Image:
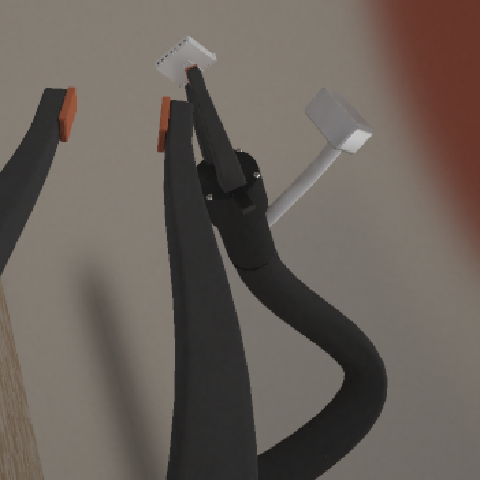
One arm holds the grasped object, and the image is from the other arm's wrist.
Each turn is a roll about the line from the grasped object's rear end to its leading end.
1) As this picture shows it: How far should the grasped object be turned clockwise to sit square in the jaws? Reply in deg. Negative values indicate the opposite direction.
-17.0
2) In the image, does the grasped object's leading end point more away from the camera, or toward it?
toward
